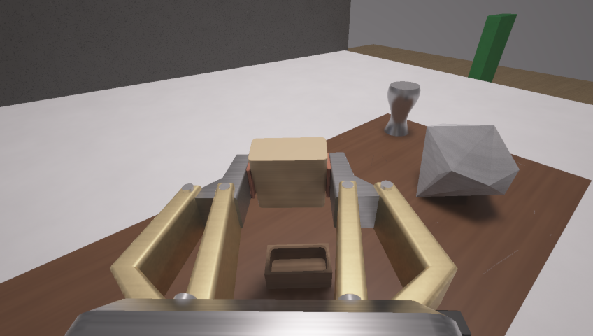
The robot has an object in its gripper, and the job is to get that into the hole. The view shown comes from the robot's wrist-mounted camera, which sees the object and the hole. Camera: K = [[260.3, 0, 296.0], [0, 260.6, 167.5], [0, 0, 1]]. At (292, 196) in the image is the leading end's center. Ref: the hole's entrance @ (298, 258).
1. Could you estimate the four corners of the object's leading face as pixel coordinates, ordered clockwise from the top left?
(261, 185), (323, 184), (325, 207), (258, 208)
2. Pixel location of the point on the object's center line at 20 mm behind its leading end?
(289, 170)
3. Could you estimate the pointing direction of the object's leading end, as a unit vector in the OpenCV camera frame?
[0.04, 0.71, 0.70]
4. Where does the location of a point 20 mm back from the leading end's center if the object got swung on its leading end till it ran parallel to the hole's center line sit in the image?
(290, 165)
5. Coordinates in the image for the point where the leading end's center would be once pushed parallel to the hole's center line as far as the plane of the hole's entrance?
(295, 255)
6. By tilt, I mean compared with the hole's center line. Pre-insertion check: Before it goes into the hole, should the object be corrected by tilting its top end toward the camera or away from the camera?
Its top end should be tilted 10.6° away from the camera.
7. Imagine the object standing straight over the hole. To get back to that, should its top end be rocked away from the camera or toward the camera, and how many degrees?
Away from the camera, 10.6 degrees.
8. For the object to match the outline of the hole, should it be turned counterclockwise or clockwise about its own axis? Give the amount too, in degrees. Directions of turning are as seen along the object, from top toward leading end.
Counterclockwise, 2.1 deg
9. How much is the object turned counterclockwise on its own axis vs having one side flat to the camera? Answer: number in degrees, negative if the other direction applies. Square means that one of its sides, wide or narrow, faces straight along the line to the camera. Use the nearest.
-5.5
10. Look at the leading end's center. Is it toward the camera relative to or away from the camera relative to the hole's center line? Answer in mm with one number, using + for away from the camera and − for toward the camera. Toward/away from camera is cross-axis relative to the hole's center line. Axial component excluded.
2.2
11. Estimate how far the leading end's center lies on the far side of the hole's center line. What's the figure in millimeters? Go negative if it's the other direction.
2.2
